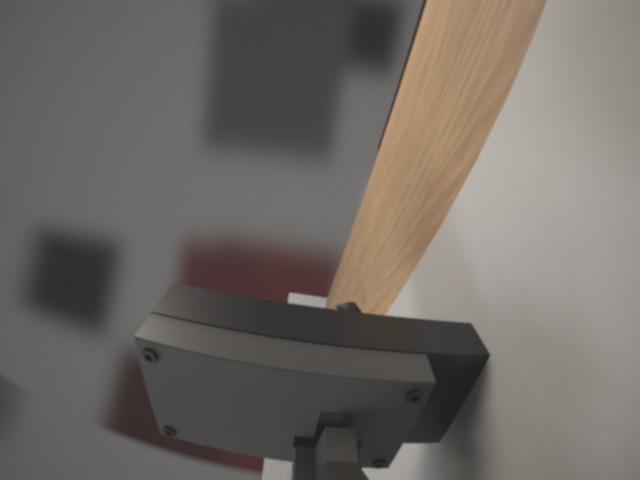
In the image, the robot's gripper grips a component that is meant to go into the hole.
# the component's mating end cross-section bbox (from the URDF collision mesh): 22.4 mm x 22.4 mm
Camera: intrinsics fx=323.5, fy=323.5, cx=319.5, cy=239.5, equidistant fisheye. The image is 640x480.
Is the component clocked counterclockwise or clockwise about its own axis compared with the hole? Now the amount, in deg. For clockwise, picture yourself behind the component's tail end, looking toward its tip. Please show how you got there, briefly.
Across its tip, its midline runs from (297, 440) to (364, 445)
Matched to the hole, that would run from (297, 441) to (365, 443)
So it's rolled about 4° clockwise
So: 4° clockwise
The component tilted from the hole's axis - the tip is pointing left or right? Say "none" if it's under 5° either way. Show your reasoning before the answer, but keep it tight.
Tip at (331, 443)
10 mm back along its center line: (332, 470)
If it were straight, that would be at (331, 468)
The difference has a component of 1.4 px right
At about 3.25 px/mm, that's 1.4 / 3.25 = 0.4 mm
Its tail end leans asin(0.4 / 10) = 2° that way, so its tip points left
So: none
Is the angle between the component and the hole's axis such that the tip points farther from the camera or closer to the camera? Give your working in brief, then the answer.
If it were straight, the component would be seen about 57° from end-on
It's seen about 63° from end-on
Its tail end leans 63 - 57 = 6° farther from the camera, so its tip points closer to the camera
So: closer
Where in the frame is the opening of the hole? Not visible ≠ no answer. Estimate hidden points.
(330, 433)
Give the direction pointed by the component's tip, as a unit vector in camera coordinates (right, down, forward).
[-0.01, -0.46, 0.89]
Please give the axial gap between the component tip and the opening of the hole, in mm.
4.4
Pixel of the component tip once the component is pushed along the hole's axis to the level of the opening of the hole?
(331, 433)
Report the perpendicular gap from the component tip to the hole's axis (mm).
0.4
